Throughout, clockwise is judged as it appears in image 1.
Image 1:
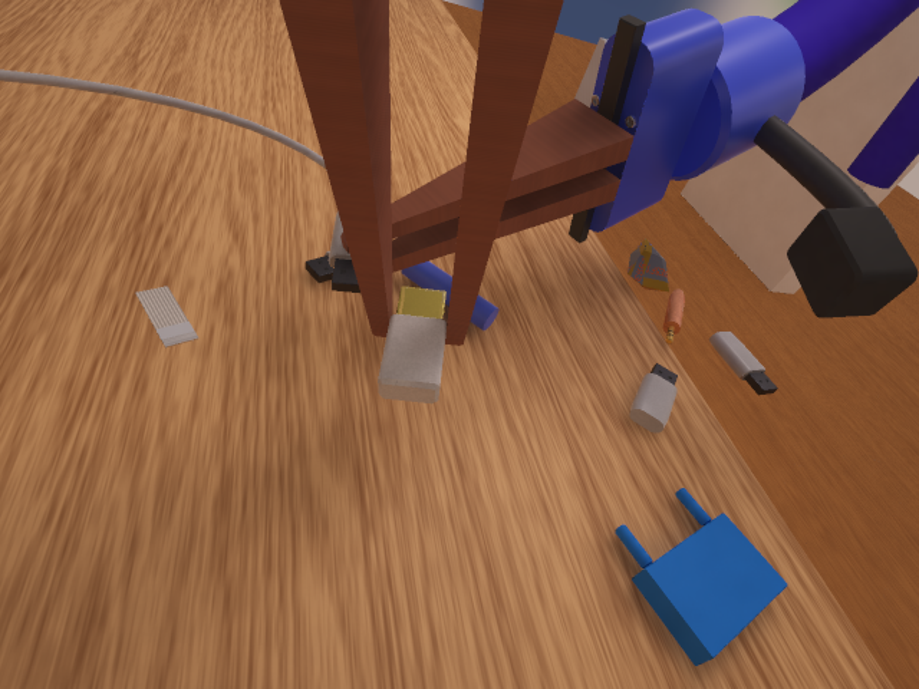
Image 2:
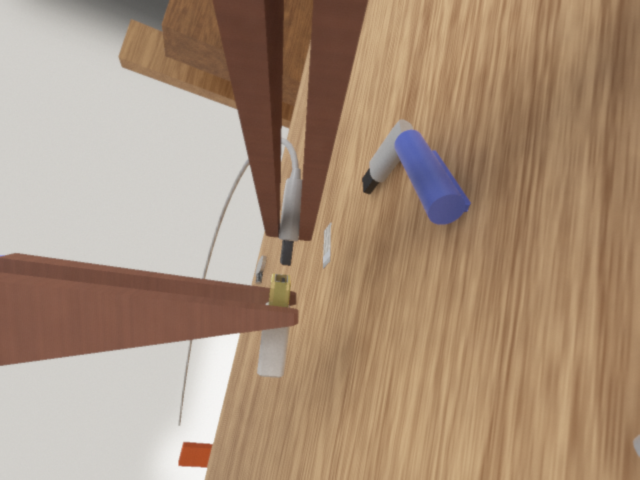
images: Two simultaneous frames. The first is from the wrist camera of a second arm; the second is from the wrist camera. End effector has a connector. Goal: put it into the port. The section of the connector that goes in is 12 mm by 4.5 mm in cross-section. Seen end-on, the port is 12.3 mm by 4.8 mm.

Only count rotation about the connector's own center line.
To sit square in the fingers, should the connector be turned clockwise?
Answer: No
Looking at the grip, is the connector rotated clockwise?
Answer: Yes
